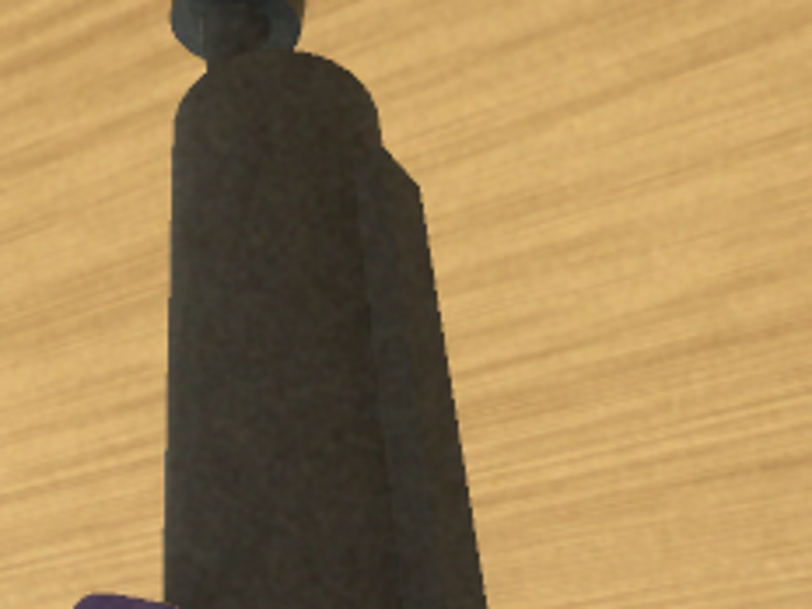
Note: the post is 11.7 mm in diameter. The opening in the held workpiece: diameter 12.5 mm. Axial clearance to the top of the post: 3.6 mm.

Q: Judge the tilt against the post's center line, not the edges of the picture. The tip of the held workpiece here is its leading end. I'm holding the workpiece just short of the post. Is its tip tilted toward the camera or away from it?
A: Away from the camera.
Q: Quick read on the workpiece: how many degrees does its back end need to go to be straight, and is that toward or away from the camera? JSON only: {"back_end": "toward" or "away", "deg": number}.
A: {"back_end": "away", "deg": 17}
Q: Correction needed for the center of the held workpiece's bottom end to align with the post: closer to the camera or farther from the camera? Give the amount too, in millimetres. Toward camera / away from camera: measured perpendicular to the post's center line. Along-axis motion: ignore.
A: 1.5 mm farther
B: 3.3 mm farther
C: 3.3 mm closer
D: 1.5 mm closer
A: D
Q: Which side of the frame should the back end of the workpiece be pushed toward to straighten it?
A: Left
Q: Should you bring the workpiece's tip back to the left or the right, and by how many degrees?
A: The right, 5°
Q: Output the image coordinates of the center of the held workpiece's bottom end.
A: (276, 131)
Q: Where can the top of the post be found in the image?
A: (230, 78)
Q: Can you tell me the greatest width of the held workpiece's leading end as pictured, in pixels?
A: 206 px
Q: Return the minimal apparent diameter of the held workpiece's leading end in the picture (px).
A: 161 px
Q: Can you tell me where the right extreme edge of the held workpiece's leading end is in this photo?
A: (378, 136)
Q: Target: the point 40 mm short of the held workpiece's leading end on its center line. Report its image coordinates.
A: (300, 549)
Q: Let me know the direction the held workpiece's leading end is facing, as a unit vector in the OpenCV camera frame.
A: [-0.05, -0.64, 0.76]
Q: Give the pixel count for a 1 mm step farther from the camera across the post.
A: 7.8
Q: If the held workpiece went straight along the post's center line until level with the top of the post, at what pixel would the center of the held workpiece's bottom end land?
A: (279, 94)
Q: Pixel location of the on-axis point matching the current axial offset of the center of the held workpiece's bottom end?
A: (225, 114)
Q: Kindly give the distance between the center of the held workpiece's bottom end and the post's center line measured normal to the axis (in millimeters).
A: 4.3 mm
